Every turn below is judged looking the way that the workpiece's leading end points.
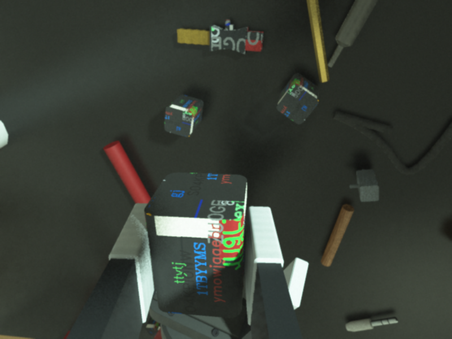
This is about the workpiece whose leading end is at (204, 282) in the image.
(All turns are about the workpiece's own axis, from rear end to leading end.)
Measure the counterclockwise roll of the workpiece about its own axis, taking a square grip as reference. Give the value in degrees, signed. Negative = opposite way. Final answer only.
-6
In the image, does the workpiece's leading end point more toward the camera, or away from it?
away
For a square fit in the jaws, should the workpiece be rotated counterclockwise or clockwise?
counterclockwise
